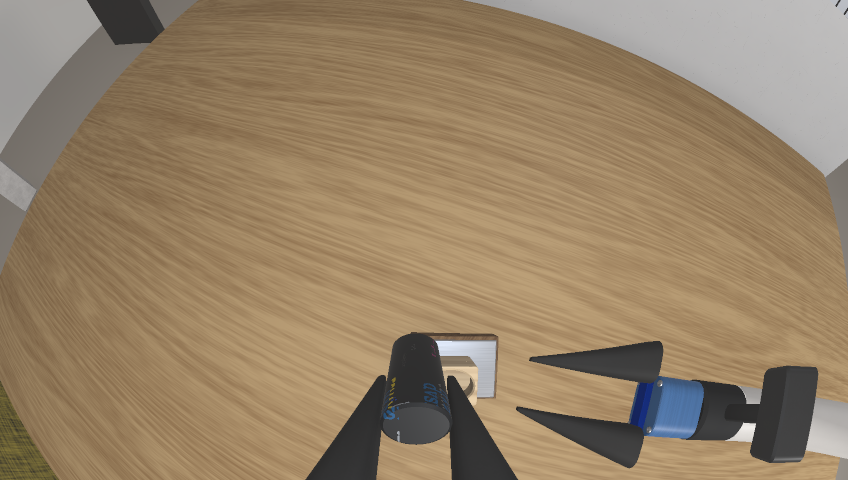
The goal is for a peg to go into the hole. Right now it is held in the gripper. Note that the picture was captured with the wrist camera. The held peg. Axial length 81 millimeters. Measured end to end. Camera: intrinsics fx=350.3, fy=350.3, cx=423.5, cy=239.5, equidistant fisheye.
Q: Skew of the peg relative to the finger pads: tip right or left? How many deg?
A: 2° left
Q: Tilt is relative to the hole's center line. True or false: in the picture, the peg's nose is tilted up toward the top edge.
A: True
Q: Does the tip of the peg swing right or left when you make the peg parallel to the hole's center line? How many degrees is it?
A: 2° right
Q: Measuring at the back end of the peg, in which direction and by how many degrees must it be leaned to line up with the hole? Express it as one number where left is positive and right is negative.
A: +2°
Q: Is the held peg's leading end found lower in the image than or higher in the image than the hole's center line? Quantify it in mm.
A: 23.5 mm higher
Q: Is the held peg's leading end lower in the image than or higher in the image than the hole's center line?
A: Higher
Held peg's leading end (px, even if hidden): (415, 348)
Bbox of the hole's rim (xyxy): [427, 370, 473, 402]
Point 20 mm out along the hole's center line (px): (452, 395)
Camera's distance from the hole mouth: 20.9 cm
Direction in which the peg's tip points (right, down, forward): [-0.03, -0.05, 1.00]
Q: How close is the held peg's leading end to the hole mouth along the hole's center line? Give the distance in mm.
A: Unclear from nearly end-on: probably 0 to 9 mm. A look from the side would help.
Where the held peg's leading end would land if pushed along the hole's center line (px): (415, 347)
